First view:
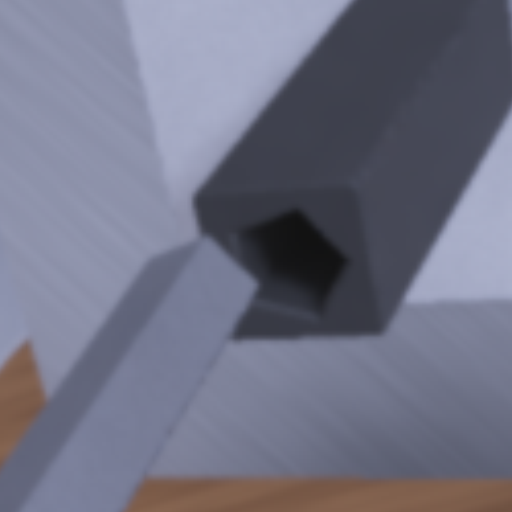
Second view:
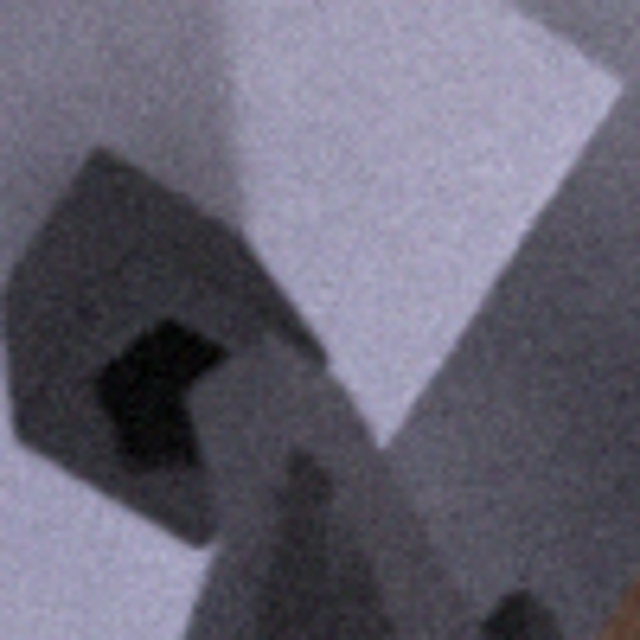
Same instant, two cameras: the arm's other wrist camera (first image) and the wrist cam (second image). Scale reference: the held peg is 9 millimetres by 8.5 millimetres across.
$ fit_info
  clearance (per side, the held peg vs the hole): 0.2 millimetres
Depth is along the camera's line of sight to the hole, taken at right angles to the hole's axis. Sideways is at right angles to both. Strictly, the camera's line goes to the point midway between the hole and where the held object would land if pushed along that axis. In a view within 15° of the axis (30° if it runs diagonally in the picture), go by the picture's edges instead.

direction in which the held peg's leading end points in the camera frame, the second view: [-0.17, -0.15, 0.97]
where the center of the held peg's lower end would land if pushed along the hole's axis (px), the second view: [249, 380]
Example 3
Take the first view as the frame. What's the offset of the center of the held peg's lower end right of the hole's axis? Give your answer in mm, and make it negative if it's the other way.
-5
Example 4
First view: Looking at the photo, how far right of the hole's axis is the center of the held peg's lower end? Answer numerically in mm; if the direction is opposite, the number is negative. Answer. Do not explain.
-5
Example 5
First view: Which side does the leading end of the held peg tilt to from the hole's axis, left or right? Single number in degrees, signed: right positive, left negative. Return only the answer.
-2.0
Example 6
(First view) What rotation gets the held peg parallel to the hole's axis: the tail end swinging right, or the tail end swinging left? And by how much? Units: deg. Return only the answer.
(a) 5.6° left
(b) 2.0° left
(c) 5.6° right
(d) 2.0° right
b
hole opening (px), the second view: [173, 396]
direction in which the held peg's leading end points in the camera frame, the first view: [0.40, -0.60, 0.69]
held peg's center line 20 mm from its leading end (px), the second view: [294, 484]
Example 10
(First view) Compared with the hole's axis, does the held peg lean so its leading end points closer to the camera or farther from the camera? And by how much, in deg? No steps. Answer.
1.4° closer
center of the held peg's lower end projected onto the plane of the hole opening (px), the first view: [243, 230]
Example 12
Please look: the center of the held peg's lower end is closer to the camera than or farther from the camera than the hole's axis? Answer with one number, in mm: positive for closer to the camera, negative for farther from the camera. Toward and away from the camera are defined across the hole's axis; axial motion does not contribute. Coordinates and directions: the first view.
0
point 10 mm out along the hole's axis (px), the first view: [247, 323]
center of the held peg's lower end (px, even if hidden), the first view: [203, 284]
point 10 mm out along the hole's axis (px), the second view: [187, 430]
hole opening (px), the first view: [287, 265]
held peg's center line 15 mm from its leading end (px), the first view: [136, 387]
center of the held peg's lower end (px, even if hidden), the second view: [266, 411]
